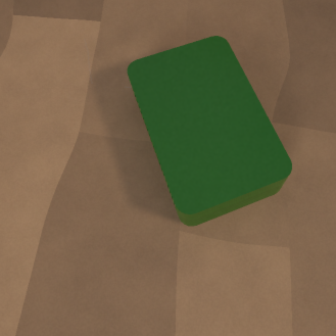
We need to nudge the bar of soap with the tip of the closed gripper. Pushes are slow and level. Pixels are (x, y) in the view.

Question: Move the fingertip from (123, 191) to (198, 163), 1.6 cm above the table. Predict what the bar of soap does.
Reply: It slides, and turns counterclockwise by about 10° (seen from above).
